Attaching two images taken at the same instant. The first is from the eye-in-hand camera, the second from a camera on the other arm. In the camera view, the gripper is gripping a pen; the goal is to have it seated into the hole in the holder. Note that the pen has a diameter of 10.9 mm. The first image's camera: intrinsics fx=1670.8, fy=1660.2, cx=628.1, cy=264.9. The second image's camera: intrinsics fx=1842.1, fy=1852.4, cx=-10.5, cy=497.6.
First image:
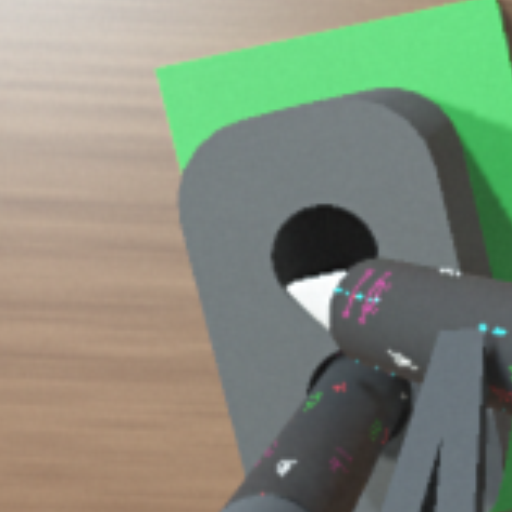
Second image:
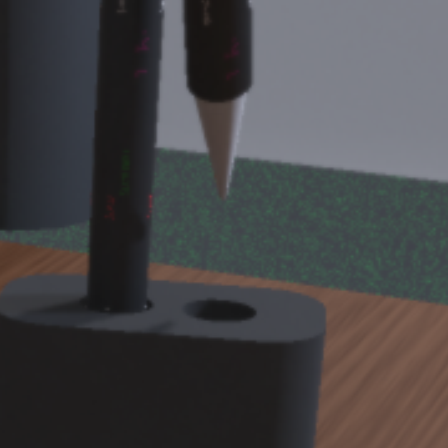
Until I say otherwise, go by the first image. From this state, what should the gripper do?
Tilt the pen's tail end 29° left and 2° down in the image, pivoting on its leading end. Move the pen 0.9 mm up in the image. Then slide it straight in.
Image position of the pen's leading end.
(293, 289)
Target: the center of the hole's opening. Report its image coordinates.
(325, 257)
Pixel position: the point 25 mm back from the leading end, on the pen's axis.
(377, 311)
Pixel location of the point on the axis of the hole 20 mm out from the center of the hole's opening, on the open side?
(298, 281)
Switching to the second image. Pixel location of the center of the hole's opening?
(219, 310)
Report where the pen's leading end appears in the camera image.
(223, 198)
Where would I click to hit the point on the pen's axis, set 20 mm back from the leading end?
(220, 107)
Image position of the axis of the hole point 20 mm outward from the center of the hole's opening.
(227, 199)
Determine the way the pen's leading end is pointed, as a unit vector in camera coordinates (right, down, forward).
[0.12, 0.62, 0.77]
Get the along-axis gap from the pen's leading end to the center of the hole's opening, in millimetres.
20.1
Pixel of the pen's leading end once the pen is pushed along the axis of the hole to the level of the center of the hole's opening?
(214, 309)
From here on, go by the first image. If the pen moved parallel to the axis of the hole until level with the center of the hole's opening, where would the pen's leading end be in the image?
(320, 264)
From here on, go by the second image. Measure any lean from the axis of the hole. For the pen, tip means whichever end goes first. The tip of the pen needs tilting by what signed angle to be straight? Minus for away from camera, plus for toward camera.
+29°
